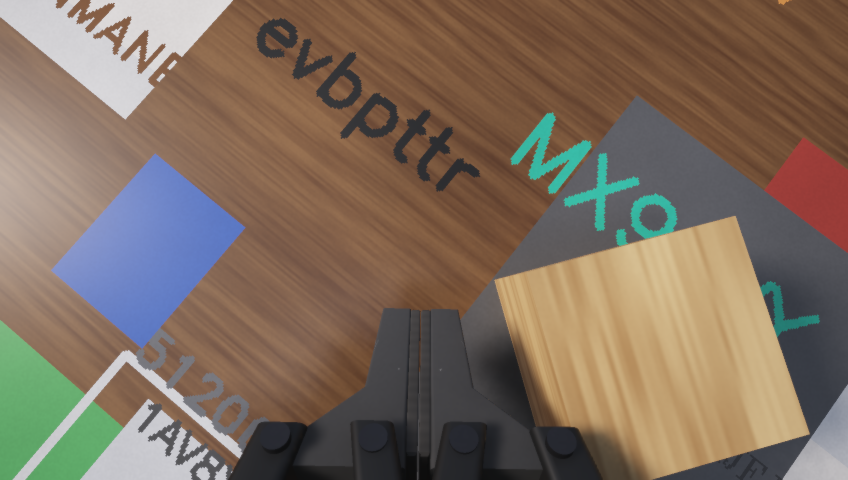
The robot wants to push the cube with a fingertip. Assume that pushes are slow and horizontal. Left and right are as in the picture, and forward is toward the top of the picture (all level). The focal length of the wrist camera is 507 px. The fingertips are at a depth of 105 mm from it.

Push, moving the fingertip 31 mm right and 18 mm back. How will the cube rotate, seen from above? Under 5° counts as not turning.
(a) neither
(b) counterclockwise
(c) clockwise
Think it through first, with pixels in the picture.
The push goes from (420, 328) to (572, 418).
In the picture, it goes mostly right.
The center of mass is at (621, 342). Projected to the push's height, it's at (626, 343).
The push's line passes below the center of mass.
Pushing right, below the center of mass, turns it counterclockwise.
Answer: b
